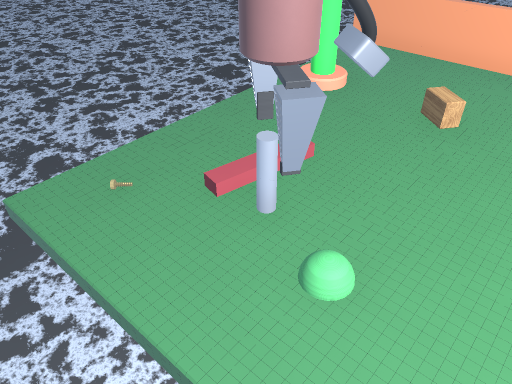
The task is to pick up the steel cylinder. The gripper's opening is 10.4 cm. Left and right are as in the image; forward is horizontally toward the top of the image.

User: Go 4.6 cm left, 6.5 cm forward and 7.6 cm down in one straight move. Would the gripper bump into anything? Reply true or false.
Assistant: true
